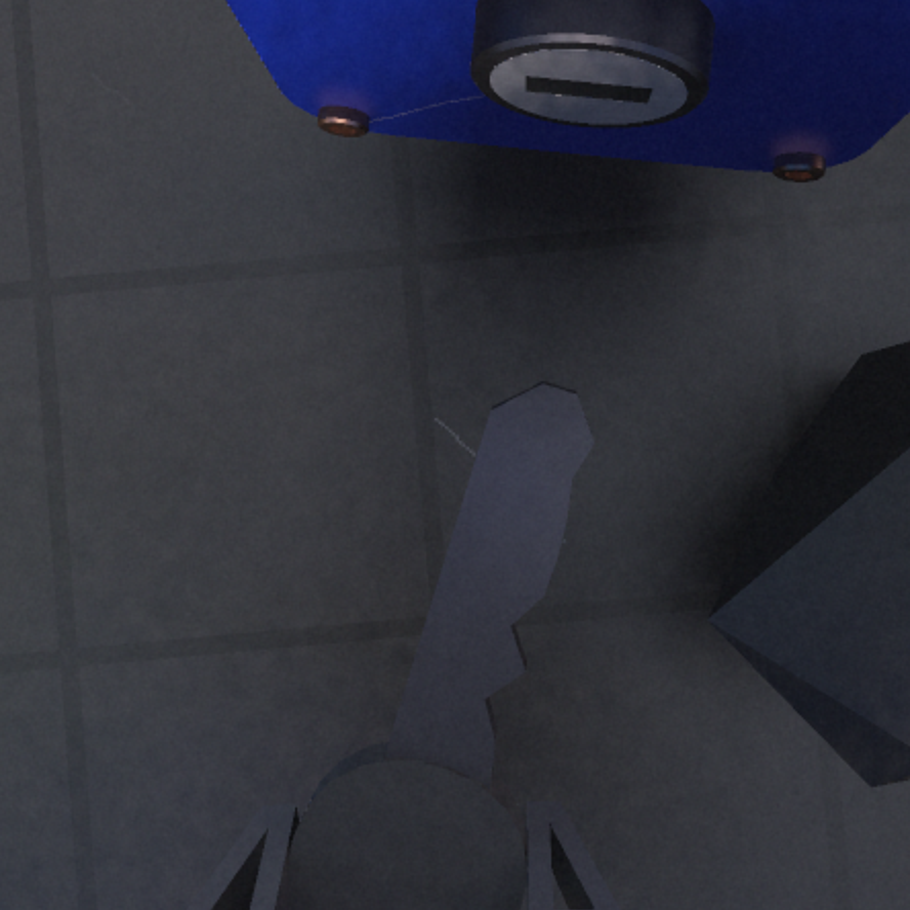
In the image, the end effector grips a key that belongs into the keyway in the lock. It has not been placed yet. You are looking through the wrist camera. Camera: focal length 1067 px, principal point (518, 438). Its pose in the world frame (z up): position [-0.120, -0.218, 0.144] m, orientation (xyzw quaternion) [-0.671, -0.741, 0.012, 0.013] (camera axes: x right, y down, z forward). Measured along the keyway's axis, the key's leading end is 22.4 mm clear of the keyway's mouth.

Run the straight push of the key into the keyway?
No. Swing the key's tail end 12 degrees to the right and 10 degrees nearer to the camera, pivoting on its tip. Then slide it straight in.

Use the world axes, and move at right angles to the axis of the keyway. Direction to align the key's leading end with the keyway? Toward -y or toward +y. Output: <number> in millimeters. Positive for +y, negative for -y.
0

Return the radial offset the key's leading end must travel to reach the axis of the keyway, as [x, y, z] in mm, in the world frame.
[0.0, -0.1, 0.0]

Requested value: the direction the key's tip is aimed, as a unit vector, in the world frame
[-0.96, 0.20, 0.17]

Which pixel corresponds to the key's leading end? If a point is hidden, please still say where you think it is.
(559, 387)

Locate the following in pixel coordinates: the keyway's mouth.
(587, 89)

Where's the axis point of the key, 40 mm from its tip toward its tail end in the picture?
(407, 869)

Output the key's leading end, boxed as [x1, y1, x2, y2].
[542, 380, 577, 394]

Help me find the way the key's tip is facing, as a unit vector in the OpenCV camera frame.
[0.30, -0.95, -0.14]

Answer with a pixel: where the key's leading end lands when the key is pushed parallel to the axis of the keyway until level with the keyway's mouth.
(589, 89)
